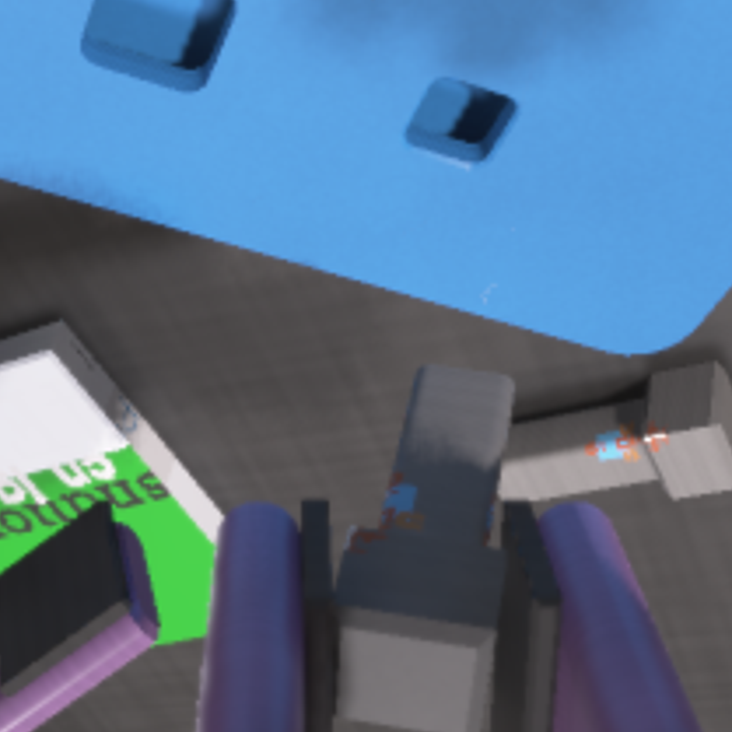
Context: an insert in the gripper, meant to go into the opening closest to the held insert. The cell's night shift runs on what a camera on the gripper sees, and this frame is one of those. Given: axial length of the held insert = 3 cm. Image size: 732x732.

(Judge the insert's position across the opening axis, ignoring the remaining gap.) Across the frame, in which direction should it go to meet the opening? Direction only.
right

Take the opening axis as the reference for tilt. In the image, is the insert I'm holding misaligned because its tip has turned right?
Yes

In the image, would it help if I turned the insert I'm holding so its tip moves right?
No

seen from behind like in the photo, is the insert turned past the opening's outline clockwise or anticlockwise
anticlockwise

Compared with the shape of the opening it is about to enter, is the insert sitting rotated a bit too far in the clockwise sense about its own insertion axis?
No

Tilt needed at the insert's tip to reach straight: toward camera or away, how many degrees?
Toward, 12.8°

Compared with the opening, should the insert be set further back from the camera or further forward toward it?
Further back
